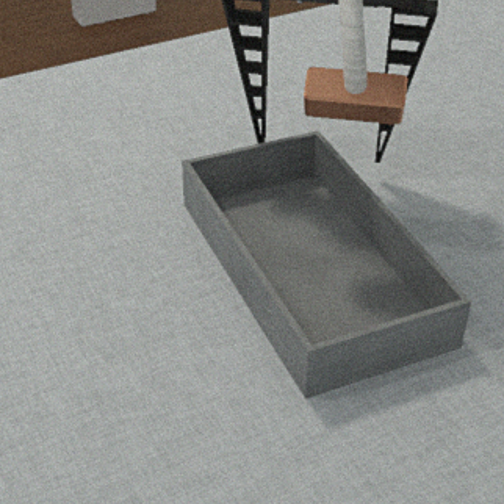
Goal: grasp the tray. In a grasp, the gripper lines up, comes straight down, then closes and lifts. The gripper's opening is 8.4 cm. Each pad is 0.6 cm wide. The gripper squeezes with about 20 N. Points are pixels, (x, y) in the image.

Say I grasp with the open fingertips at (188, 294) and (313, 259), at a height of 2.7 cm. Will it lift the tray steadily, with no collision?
Yes
